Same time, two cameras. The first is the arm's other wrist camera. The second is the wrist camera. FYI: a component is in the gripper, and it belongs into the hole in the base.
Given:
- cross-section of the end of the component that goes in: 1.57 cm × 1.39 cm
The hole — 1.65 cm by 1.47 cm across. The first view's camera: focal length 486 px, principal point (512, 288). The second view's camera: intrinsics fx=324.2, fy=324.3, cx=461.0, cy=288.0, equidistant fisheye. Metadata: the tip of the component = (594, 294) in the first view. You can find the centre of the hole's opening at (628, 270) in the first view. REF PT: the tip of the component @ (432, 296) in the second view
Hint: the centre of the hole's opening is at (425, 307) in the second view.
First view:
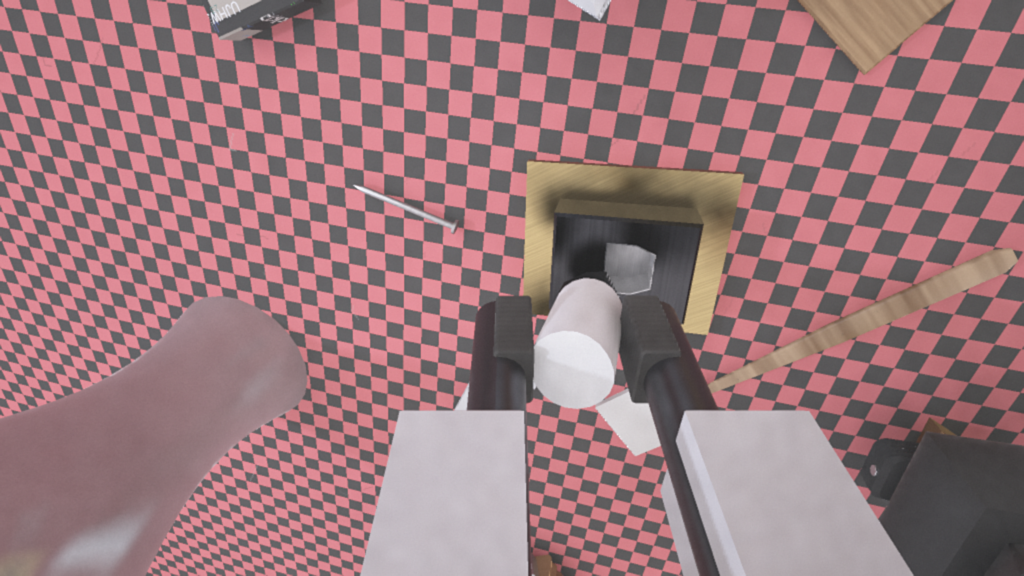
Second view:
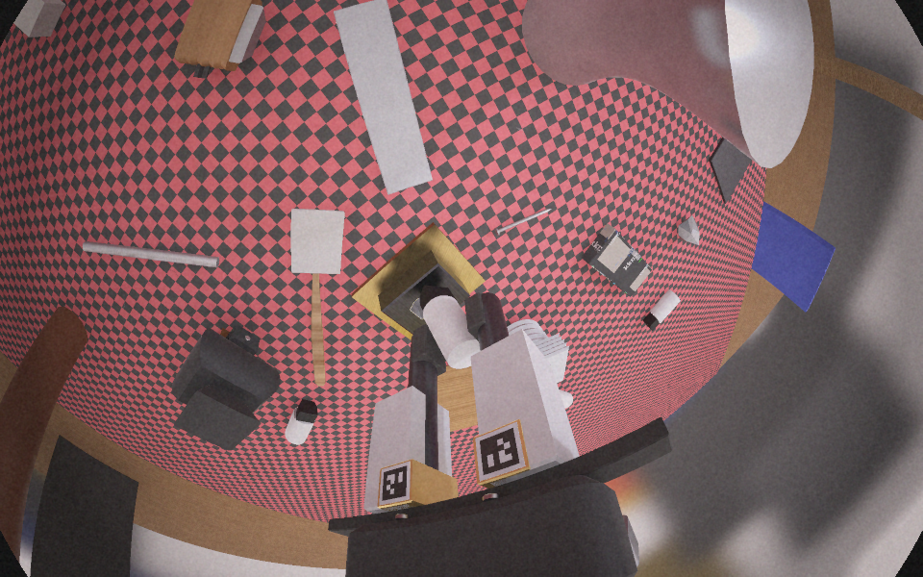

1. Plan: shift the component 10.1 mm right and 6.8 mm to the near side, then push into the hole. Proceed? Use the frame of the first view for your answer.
Not yet. Swing the component's tail end 3° right and 5° to the far side, pivoting on its tip. Turn it 32° clockwise, as seen from its tail end. Then make that move, and slide it straight in.
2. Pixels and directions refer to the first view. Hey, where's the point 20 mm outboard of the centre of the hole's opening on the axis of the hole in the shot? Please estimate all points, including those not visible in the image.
(628, 298)
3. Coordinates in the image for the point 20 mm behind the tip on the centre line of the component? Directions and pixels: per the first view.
(586, 320)
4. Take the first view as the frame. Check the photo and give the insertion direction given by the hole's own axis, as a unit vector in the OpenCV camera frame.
[0.21, -0.43, 0.88]
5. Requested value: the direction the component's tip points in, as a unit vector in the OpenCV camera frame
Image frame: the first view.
[0.26, -0.35, 0.90]
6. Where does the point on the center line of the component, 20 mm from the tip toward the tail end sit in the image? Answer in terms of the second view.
(444, 317)
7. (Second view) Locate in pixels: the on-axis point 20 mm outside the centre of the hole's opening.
(433, 328)
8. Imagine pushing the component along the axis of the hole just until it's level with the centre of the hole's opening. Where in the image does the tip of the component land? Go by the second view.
(429, 290)
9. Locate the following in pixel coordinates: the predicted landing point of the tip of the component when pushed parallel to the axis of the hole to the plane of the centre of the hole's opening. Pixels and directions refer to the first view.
(595, 287)
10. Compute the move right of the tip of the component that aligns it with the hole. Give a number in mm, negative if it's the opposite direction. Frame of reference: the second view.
-6.4
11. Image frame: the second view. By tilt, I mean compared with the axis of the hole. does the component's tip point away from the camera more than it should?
no
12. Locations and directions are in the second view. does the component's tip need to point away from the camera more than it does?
yes
